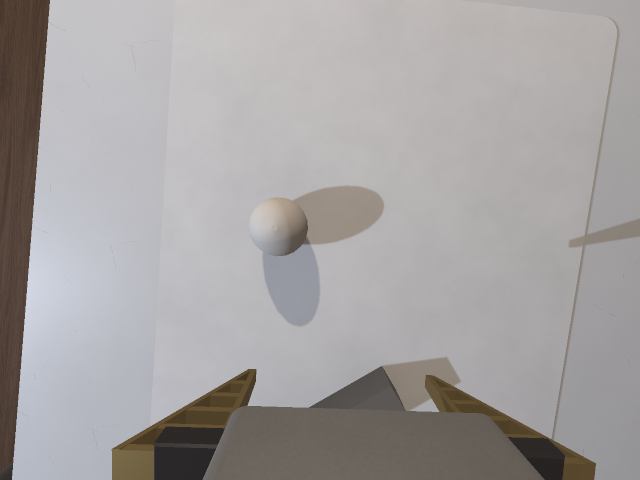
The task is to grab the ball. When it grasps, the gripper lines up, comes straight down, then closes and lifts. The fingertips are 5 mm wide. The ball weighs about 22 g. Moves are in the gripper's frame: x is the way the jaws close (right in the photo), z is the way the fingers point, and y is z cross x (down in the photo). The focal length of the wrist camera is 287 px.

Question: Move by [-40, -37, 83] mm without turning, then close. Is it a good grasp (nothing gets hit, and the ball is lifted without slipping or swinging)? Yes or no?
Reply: No

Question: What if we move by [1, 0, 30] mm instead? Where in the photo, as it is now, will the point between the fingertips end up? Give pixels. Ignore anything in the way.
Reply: [337, 344]

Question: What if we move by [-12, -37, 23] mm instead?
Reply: [314, 273]

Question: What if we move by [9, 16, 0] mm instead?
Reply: [361, 418]

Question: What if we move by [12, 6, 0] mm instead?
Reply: [371, 393]
